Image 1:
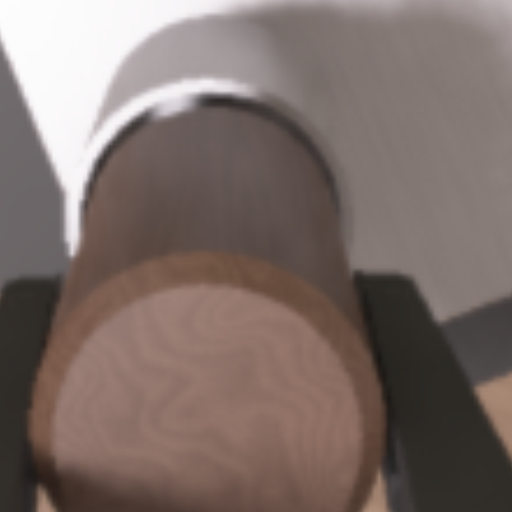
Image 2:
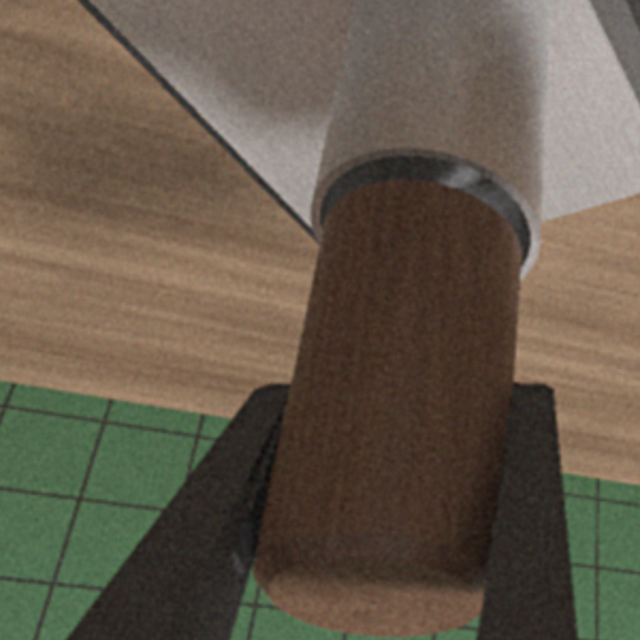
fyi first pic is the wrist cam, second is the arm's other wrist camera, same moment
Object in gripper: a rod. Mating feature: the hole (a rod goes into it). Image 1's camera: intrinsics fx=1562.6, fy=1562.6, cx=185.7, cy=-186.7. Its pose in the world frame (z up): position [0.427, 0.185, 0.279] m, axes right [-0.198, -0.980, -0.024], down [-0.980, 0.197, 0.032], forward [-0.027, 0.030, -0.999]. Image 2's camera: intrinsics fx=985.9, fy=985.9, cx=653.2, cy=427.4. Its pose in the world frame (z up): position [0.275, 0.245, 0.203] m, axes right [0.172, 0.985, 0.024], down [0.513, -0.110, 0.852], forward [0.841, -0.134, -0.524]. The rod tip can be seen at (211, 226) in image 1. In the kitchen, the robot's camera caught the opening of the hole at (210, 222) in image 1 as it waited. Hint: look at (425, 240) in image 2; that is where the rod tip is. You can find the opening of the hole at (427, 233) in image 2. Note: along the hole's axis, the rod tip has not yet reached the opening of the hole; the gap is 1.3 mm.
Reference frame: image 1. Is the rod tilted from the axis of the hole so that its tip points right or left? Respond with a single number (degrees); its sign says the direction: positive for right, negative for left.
0
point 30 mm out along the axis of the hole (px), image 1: (207, 315)
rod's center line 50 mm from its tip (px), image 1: (207, 408)
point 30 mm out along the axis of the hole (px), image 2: (405, 406)
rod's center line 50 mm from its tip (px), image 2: (383, 557)
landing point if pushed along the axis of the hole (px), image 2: (426, 233)
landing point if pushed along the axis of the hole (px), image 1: (211, 222)
